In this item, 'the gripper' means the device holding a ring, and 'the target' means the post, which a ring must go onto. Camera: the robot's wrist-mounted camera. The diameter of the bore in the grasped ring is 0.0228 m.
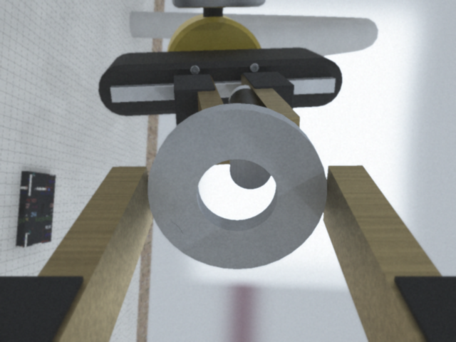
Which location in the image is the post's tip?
(250, 170)
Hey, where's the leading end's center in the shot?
(237, 186)
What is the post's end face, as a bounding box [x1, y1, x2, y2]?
[229, 151, 271, 189]
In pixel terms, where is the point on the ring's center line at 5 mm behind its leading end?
(237, 194)
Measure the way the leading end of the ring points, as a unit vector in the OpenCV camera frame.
[0.02, -0.41, 0.91]
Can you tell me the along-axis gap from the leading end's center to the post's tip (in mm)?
10.9 mm
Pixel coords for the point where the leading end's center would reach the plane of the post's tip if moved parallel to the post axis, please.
(236, 171)
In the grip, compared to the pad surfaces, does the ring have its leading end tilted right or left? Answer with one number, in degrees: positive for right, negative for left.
-0.1
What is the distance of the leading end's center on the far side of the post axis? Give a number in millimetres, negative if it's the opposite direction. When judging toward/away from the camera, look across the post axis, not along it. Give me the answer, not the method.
0.0
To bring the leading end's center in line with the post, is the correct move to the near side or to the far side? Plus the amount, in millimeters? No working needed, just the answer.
0.0 mm
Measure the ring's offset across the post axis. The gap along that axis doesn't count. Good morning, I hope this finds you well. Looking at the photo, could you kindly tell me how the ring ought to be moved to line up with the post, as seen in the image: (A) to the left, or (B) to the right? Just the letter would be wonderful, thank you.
B
